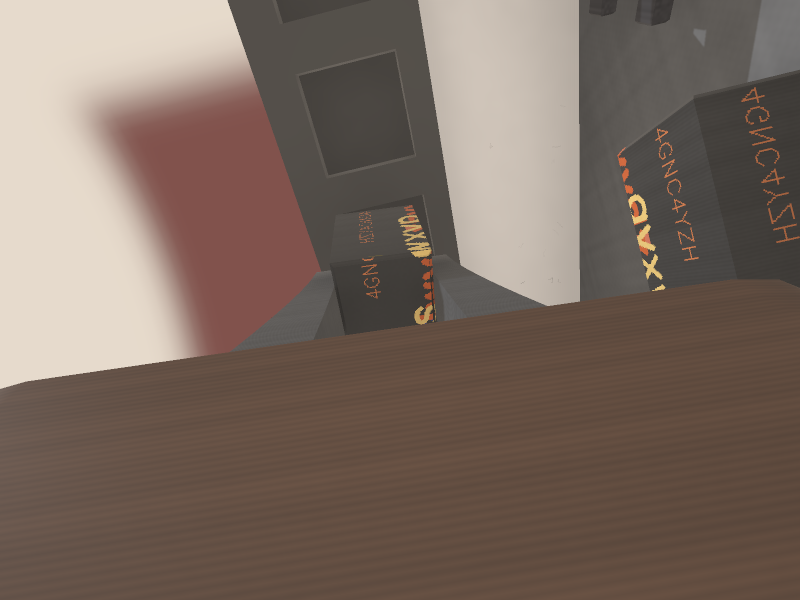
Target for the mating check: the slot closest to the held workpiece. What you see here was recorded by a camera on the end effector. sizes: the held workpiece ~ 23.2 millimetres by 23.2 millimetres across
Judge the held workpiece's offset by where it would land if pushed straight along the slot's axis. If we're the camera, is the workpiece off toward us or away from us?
toward us
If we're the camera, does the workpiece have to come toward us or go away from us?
away from us
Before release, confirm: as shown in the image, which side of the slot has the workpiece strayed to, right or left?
Left
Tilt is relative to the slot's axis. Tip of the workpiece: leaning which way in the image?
Left
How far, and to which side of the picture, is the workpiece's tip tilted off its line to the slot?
2° to the left
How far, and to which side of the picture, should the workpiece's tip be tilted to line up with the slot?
2° to the right
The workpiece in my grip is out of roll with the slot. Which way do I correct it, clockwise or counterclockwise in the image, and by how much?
Counterclockwise, by 6°.
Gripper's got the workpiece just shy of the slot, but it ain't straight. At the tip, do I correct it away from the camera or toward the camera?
Away
